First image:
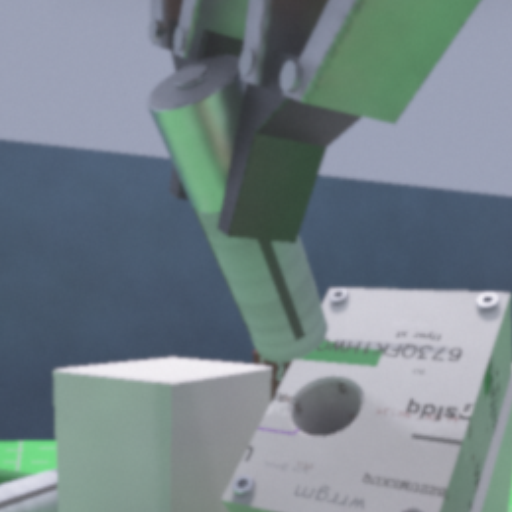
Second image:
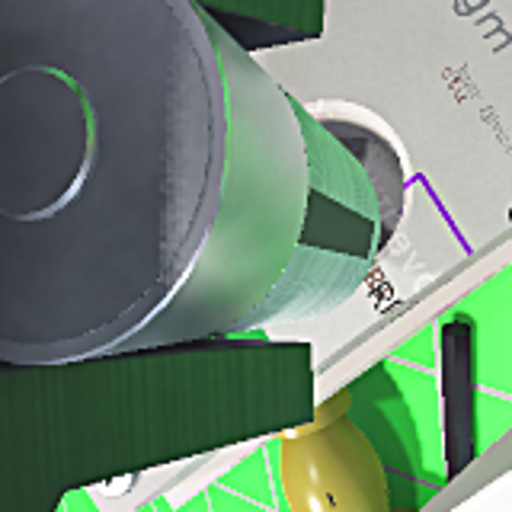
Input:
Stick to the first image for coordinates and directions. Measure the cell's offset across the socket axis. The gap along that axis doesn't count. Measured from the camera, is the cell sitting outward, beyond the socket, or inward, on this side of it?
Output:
Outward
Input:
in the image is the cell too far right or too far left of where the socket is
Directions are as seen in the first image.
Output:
too far left
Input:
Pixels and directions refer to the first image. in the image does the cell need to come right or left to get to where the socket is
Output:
right
